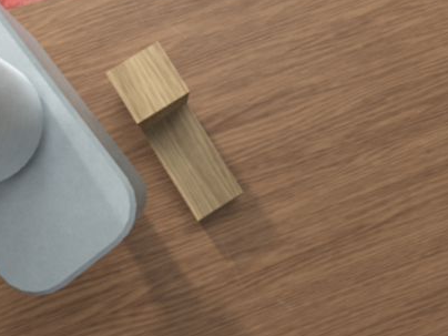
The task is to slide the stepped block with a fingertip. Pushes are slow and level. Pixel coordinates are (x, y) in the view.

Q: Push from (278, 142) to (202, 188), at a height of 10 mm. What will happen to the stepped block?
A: It slides, and turns clockwise by about 25° (seen from above).
